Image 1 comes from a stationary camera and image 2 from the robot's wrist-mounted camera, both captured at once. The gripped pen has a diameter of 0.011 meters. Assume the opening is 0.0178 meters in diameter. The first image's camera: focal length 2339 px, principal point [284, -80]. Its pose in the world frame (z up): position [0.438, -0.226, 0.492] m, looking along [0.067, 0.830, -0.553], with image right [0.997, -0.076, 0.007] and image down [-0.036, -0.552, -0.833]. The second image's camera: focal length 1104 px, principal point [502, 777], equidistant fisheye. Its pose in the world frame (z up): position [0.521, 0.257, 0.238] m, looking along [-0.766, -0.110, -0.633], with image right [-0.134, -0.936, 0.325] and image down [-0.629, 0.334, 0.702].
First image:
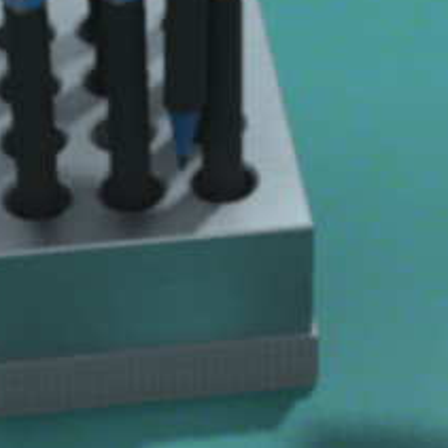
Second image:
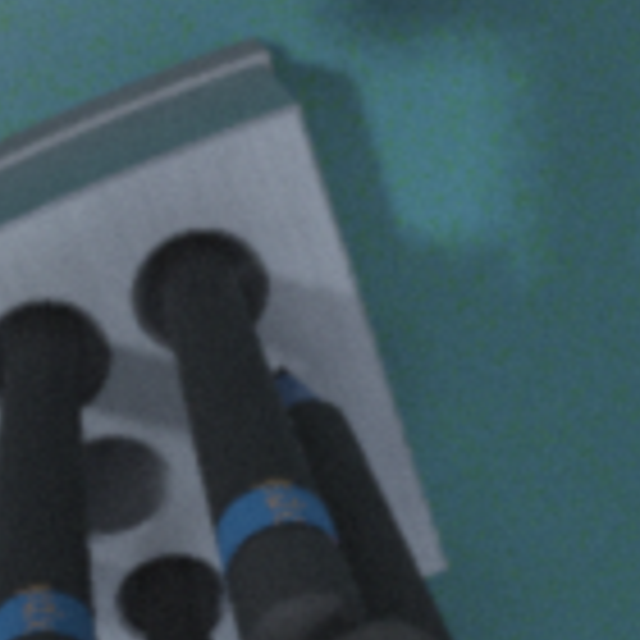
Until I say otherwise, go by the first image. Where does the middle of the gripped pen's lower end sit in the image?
[182, 170]
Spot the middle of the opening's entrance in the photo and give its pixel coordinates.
[122, 130]
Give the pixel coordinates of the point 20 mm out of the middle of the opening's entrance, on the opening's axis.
[120, 73]
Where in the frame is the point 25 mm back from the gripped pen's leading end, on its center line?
[184, 94]
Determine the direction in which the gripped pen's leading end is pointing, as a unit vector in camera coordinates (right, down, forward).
[-0.04, 0.84, 0.54]
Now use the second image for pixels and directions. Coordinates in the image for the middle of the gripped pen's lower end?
[280, 368]
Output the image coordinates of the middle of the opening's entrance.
[111, 490]
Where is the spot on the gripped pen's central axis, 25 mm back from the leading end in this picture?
[311, 447]
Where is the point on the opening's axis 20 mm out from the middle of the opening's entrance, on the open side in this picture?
[118, 561]
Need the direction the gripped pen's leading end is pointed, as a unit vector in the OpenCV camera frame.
[-0.31, -0.68, 0.66]
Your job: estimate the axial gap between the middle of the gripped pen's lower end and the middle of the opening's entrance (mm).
10 mm
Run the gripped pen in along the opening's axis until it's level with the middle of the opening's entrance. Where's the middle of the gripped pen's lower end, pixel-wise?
[269, 340]
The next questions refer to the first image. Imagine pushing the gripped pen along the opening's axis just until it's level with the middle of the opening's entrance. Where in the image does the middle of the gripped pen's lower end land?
[182, 199]
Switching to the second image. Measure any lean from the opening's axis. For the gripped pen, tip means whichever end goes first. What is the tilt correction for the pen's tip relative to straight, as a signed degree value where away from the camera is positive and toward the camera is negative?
-2°
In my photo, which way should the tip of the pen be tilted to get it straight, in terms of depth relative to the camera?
Toward the camera
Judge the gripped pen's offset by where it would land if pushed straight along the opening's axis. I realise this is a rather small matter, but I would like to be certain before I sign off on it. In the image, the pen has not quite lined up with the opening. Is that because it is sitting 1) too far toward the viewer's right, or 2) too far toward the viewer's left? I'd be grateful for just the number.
1
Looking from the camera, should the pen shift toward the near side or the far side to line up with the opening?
Far side
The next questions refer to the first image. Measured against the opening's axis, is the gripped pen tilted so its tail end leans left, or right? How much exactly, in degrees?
right, 2°
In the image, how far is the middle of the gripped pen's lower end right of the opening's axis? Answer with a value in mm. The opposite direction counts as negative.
+16
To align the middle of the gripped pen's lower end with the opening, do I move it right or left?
left
